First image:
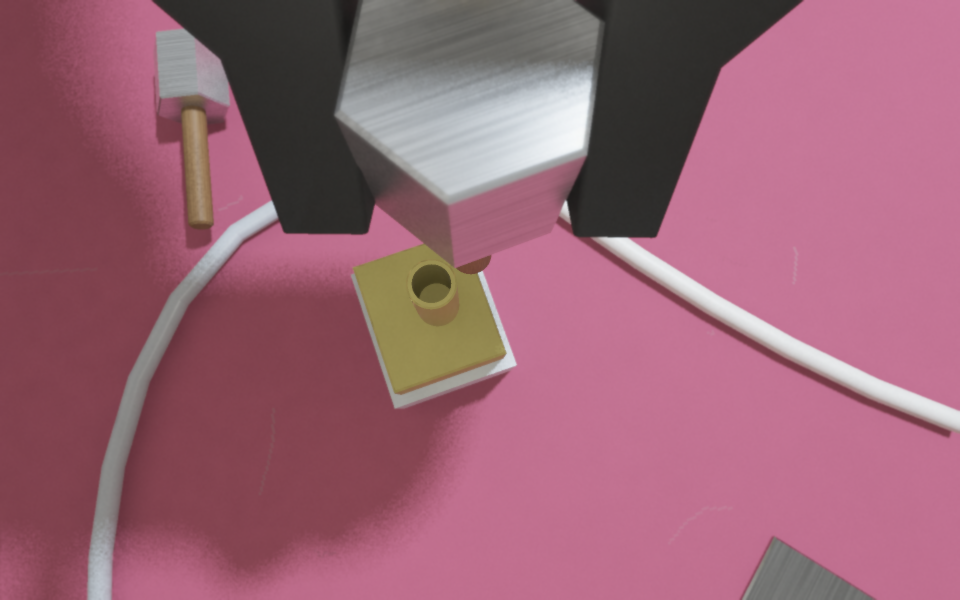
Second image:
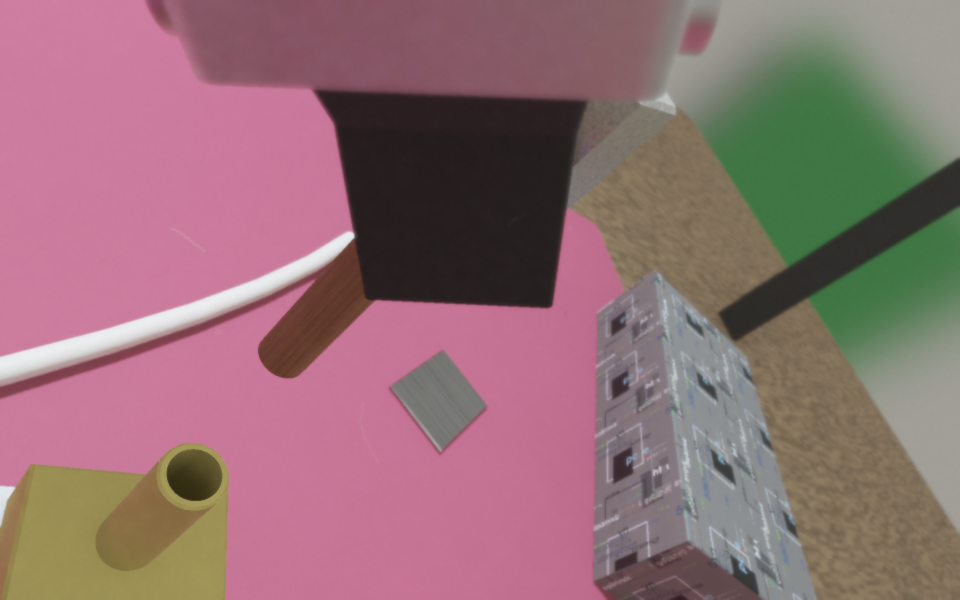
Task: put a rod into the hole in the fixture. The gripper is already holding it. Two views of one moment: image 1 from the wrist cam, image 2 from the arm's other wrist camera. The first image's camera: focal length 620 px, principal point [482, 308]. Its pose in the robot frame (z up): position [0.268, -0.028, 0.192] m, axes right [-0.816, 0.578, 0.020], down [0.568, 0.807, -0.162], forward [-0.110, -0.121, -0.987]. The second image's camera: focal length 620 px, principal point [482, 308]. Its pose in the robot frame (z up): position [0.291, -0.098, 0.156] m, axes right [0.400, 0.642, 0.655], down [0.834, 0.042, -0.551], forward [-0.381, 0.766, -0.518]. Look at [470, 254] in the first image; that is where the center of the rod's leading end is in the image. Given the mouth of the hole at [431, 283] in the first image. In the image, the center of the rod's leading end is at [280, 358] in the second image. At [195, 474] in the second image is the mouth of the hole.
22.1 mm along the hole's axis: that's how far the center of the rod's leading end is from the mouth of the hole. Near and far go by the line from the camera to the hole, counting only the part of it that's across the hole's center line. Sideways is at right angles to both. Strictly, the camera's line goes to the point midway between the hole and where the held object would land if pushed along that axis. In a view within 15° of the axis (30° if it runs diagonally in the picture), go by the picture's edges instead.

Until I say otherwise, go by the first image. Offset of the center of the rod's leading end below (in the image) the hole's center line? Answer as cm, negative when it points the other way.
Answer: -0.05
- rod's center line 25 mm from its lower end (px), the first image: [471, 207]
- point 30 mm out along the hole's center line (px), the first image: [419, 245]
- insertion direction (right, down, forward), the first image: [-0.02, 0.16, 0.99]
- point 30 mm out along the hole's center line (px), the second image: [295, 374]
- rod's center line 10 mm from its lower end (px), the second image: [316, 319]
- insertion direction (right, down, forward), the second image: [-0.65, 0.55, 0.52]
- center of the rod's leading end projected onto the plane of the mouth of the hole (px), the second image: [212, 429]
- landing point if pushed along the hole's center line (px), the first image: [470, 281]

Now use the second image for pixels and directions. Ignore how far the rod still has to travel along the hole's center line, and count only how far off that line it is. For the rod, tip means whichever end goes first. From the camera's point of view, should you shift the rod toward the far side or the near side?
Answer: The near side

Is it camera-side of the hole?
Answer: No.
